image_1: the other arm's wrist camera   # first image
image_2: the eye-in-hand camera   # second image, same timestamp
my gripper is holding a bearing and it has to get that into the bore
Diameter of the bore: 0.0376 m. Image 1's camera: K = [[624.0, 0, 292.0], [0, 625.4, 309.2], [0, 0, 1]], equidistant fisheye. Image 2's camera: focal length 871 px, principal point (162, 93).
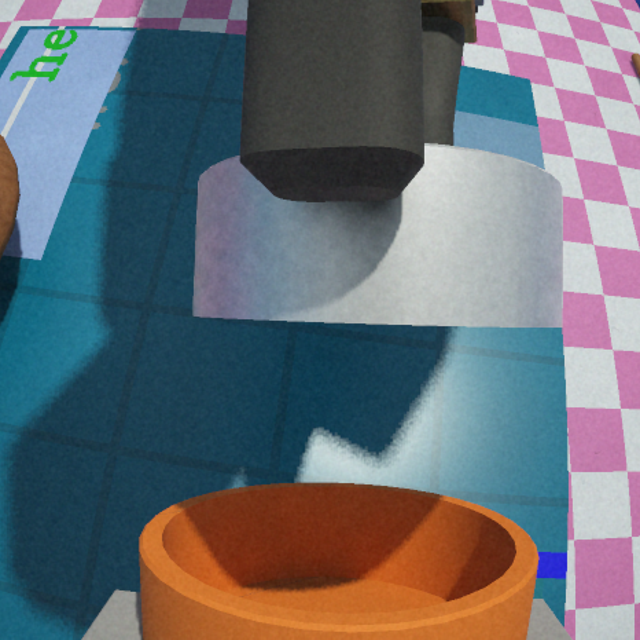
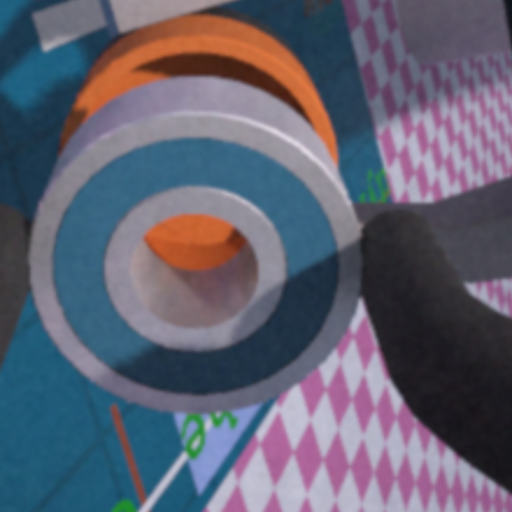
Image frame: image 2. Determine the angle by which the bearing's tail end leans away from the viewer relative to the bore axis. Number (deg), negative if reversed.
0
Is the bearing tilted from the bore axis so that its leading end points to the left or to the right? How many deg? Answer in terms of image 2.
0°
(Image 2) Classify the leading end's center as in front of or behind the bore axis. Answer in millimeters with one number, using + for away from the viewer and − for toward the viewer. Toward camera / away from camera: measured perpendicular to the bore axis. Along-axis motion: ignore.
-3
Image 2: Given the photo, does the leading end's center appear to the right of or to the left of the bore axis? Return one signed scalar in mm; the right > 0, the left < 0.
0
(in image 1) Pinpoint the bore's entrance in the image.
(339, 533)
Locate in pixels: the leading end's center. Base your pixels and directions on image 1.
(377, 321)
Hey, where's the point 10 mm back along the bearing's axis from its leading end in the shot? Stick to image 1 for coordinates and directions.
(379, 223)
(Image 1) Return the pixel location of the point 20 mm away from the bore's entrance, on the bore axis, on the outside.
(347, 347)
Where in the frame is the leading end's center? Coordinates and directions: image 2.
(195, 219)
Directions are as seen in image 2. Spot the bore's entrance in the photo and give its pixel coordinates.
(196, 172)
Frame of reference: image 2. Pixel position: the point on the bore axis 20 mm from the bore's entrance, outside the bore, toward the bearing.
(196, 231)
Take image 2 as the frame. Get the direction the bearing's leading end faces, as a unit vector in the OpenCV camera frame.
[0.04, -0.29, 0.96]
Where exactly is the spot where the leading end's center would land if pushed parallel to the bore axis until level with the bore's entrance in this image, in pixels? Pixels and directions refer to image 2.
(195, 154)
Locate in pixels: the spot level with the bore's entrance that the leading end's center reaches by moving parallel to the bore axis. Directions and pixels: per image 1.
(367, 536)
